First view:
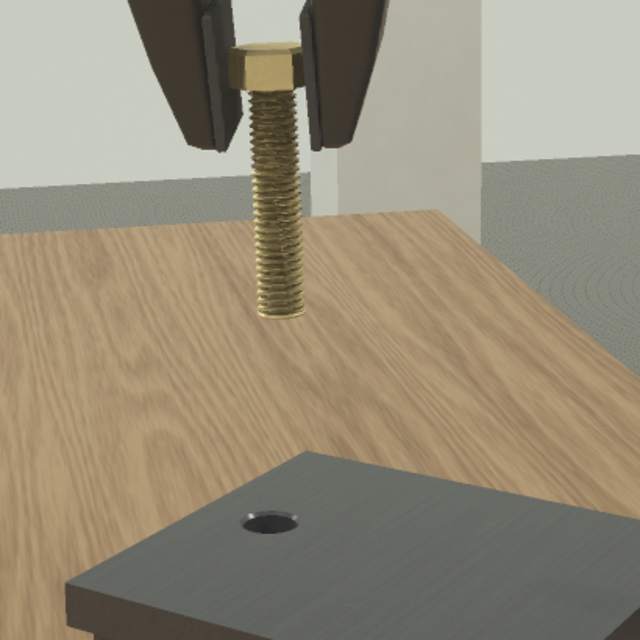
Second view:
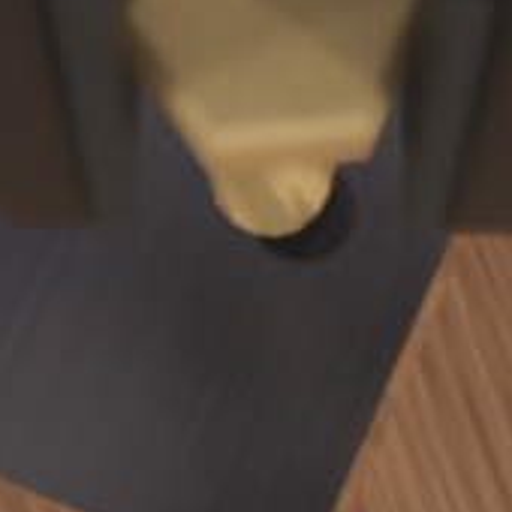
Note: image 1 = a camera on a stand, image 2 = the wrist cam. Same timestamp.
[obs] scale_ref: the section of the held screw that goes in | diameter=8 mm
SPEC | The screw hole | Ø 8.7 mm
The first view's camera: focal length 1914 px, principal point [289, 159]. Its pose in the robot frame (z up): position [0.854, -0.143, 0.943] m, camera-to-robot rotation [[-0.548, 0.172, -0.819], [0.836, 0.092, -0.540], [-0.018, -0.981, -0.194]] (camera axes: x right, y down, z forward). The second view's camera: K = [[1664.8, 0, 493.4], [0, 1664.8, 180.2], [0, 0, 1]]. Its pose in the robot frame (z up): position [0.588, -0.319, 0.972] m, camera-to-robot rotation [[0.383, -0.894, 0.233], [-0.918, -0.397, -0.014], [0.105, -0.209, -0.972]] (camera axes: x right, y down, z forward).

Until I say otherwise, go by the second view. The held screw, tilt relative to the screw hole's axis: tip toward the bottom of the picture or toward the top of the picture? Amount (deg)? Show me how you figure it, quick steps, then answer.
Tip at [271, 179]
30 mm back along its center line: [273, 72]
If it were straight, that would be at [256, 55]
The difference has a component of 16.2 px toward the bottom of the picture
At about 18.93 px/mm, that's 16.2 / 18.93 = 0.9 mm
Its back end leans asin(0.9 / 30) = 2° that way, so its tip points toward the top of the picture
So: 2 deg up
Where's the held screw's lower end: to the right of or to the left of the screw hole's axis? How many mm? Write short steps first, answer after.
Tip at [271, 179], screw hole at [301, 210]
Gap along the axis ≈ 33.5 mm
Pushed straight in, it lands at [280, 258]
Its miss has a component of 19.0 px to the left
Scale that way ≈ 11.4 px/mm
Offset = 19.0 / 11.4 = 1.7 mm
So: 1.7 mm left
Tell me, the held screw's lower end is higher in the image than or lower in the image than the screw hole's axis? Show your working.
Tip at [271, 179], screw hole at [301, 210]
Gap along the axis ≈ 33.5 mm
Pushed straight in, it lands at [280, 258]
Its miss has a component of 48.9 px toward the bottom of the picture
Scale that way ≈ 11.15 px/mm
Offset = 48.9 / 11.15 = 4.4 mm
So: lower
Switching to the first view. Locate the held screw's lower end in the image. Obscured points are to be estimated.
[281, 313]
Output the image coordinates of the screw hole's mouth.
[270, 522]
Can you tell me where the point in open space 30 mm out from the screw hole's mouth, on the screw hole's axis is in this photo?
[266, 342]
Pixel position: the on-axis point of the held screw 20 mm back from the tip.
[276, 190]
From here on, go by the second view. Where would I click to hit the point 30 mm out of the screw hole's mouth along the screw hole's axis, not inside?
[298, 129]
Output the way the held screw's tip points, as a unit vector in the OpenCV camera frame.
[-0.13, 0.18, 0.97]
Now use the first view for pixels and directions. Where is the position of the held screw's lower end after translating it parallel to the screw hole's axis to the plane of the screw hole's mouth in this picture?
[285, 512]
